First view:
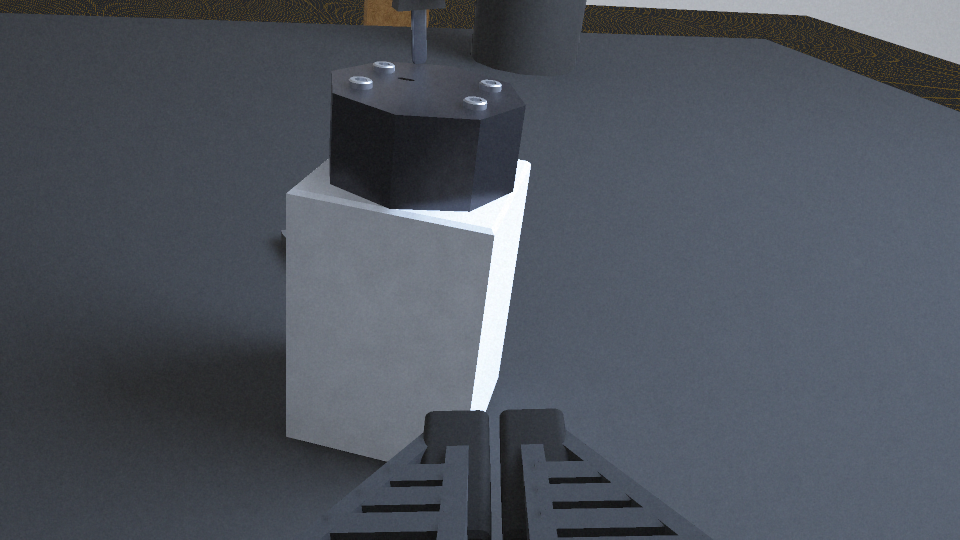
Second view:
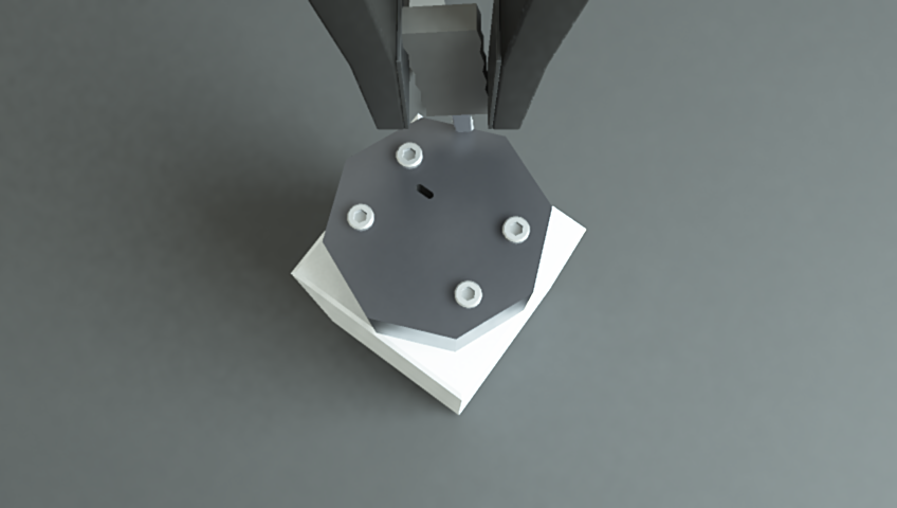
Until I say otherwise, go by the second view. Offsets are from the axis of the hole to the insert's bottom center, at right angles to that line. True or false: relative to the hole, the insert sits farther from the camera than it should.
True
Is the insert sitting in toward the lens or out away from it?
out
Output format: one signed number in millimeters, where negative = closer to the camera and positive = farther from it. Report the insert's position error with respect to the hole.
12.8
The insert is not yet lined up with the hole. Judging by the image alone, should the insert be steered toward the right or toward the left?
Toward the left
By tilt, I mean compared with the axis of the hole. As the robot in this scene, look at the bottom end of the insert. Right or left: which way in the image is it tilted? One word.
right
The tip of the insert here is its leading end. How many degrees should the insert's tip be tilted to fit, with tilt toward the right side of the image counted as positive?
-6°
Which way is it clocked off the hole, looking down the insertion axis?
Counterclockwise
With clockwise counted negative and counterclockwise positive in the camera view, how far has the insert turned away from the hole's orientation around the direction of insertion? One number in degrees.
+36°
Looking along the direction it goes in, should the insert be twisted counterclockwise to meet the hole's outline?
No.
